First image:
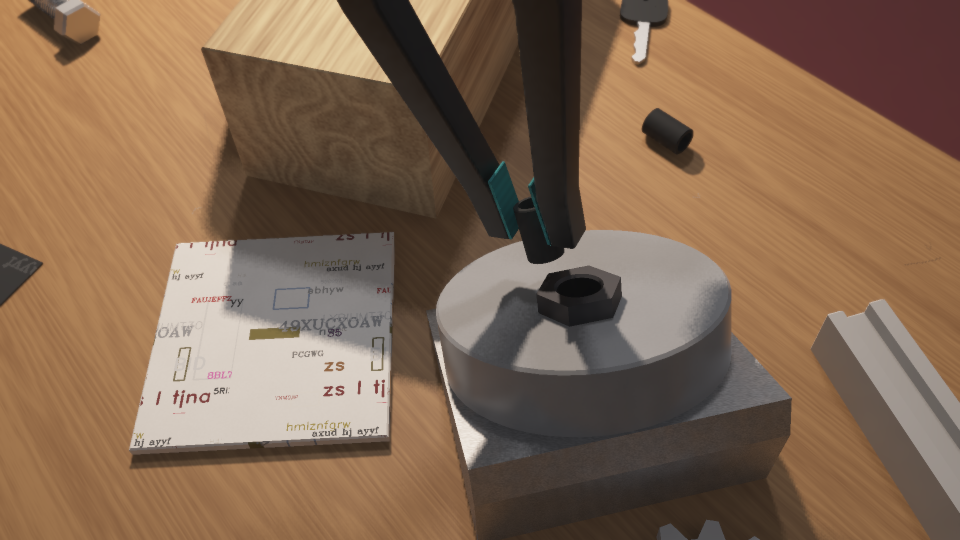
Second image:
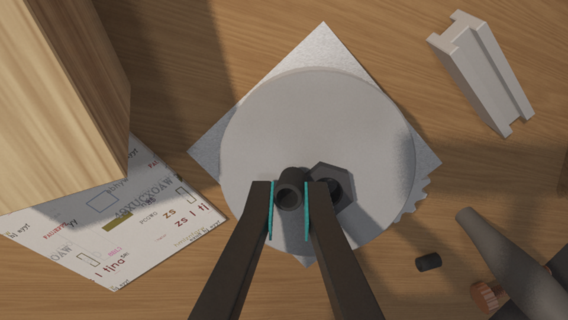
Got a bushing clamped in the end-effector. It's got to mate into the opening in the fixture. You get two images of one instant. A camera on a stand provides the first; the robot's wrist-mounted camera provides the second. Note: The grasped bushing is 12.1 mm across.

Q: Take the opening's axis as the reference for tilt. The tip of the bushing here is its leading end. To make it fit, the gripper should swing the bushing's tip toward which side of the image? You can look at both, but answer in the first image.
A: Left
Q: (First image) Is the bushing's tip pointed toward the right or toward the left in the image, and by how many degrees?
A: Toward the right, 8.7°
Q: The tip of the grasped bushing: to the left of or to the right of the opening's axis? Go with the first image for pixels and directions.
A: left
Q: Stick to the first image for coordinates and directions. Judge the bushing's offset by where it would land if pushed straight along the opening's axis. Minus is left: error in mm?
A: -9.1 mm
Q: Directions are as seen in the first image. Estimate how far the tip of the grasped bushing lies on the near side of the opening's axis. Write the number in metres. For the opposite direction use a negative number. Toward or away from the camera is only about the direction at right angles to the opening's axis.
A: -0.0145
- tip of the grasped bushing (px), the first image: (546, 254)
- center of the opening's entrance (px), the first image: (578, 285)
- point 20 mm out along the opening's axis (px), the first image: (573, 225)
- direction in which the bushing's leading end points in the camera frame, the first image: [0.27, 0.87, 0.41]
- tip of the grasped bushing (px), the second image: (293, 179)
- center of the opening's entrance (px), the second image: (326, 192)
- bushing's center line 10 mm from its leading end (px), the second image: (290, 189)
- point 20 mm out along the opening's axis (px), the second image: (330, 212)
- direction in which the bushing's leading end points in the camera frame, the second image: [0.16, -0.36, 0.92]
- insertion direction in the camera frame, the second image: [0.02, -0.30, 0.95]
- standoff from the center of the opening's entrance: 0.0042 m
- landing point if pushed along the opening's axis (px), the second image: (293, 176)
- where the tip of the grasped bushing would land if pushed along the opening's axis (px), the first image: (547, 266)
